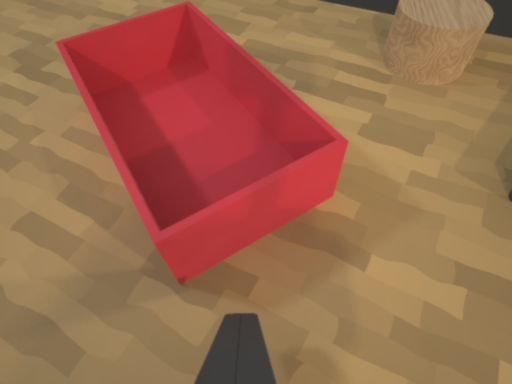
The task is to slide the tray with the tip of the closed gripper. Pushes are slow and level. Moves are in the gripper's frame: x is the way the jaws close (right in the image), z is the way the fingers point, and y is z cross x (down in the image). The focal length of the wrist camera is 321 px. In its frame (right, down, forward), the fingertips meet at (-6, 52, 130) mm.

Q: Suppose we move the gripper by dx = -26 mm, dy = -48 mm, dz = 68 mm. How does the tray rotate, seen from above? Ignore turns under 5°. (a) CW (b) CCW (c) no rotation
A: c
